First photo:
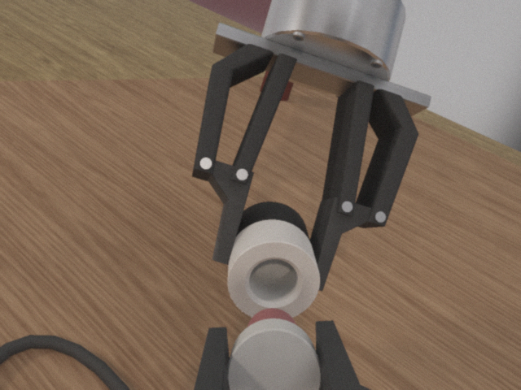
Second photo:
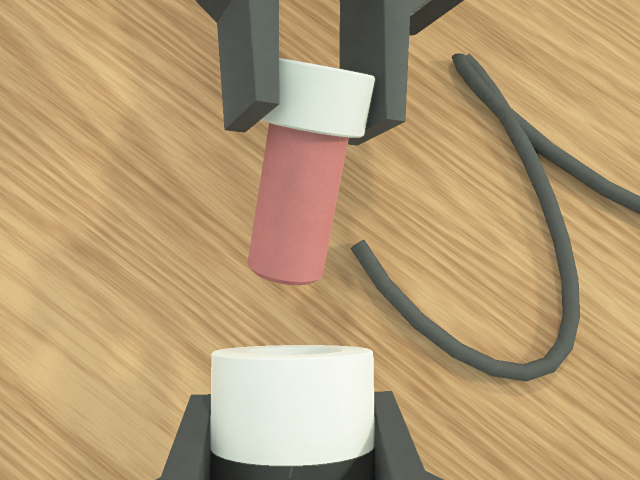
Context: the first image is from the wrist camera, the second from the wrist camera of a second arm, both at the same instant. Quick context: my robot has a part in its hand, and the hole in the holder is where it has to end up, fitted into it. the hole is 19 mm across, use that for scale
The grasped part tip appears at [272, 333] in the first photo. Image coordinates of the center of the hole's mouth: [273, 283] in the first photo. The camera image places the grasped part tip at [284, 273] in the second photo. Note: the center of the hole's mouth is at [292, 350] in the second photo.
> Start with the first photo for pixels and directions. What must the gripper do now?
Tilt the part's back end 23° farther from the camera, pivoting on its leading end. Move the part 2.3 mm right and 9.8 mm closer to the camera. Then slide it straight in.
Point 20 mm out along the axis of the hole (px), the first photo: [277, 313]
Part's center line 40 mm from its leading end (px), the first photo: [273, 366]
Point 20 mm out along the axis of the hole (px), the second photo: [292, 260]
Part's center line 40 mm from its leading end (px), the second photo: [313, 105]
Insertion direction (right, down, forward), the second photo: [0.01, 0.99, -0.10]
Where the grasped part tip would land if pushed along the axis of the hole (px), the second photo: [284, 347]
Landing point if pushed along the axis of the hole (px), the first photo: [269, 305]

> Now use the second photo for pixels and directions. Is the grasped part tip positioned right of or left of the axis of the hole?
Left
